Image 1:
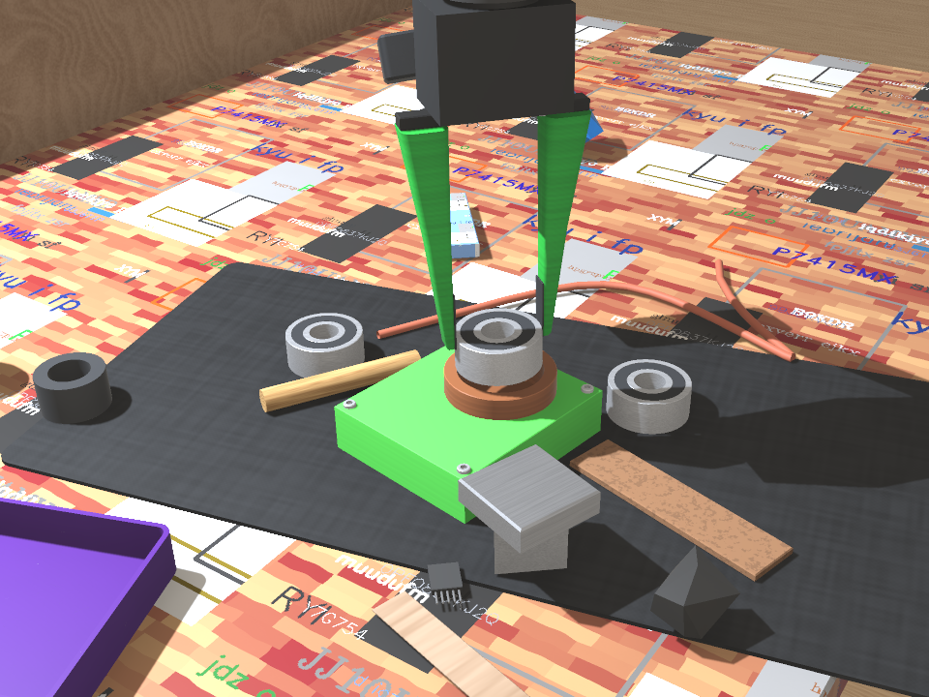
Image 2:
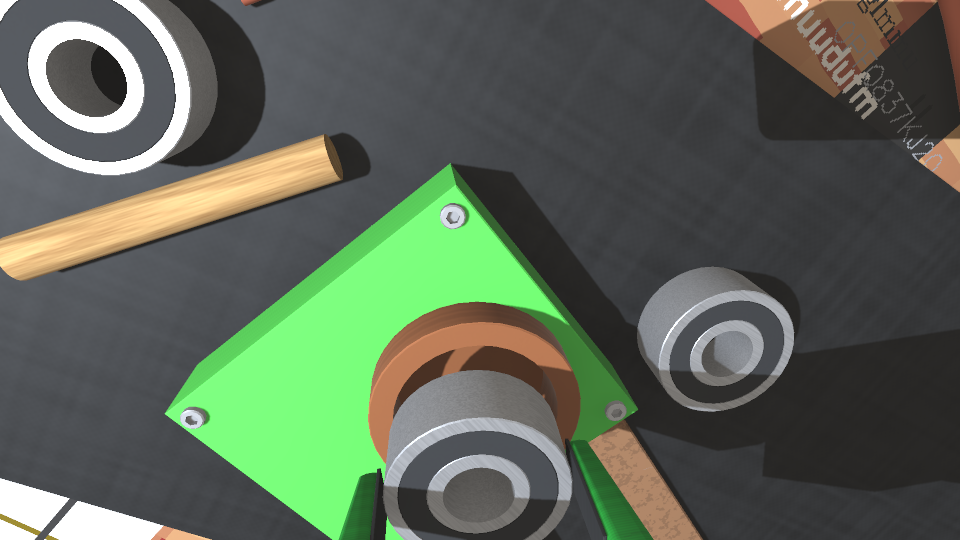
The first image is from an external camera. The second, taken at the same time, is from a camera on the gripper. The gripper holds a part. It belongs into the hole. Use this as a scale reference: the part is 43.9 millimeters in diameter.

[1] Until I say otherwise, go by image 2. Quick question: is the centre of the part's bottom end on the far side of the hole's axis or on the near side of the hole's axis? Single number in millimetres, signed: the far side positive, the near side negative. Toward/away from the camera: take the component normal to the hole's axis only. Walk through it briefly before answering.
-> Image 2: leading end at [473, 441], hole at [476, 417]
Image 1: leading end at [498, 361], hole at [500, 368]
Let g be the gap along the axis, d the offset away from image 2's camera, and s the offset to the right in image 2
s ≈ -1.7 mm
In image 2 it looks 5.8 mm out along the axis: 0.62 g + 0.79 d + 0.01 s = 5.8
In image 1 it looks 3.4 mm out along the axis: 0.85 g - 0.51 d + 0.16 s = 3.4
Solving: g = 5.9 mm, d = 2.7 mm
Answer: 2.7
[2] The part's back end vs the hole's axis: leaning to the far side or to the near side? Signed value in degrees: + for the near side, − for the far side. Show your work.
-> Leading end at [473, 441]
10 mm back along its center line: [476, 469]
If it were straight, that would be at [477, 468]
The difference has a component of 0.0 px to the far side
At about 3.17 px/mm, that's 0.0 / 3.17 = 0.0 mm
Its back end leans asin(0.0 / 10) = 0° that way
Answer: 0
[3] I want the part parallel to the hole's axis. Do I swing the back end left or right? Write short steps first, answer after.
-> Leading end at [473, 441]
10 mm back along its center line: [476, 469]
If it were straight, that would be at [477, 468]
The difference has a component of 1.3 px left
At about 4.1 px/mm, that's 1.3 / 4.1 = 0.3 mm
Its back end leans asin(0.3 / 10) = 2° that way, so its leading end points right
Answer: Right
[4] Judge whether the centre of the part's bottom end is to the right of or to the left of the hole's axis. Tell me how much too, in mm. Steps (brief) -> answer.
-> Leading end at [473, 441], hole at [476, 417]
Gap along the axis ≈ 6.0 mm
Pushed straight in, it lands at [471, 426]
Its miss has a component of 6.2 px left
Scale that way ≈ 3.71 px/mm
Offset = 6.2 / 3.71 = 1.7 mm
Answer: Left, 1.7 mm
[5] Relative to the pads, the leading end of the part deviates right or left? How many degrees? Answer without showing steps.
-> Right, 2°
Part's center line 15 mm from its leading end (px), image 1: [497, 336]
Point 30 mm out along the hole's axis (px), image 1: [500, 317]
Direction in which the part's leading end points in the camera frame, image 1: [0.04, 0.85, 0.53]
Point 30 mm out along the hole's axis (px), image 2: [490, 503]
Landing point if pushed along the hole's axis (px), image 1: [498, 371]
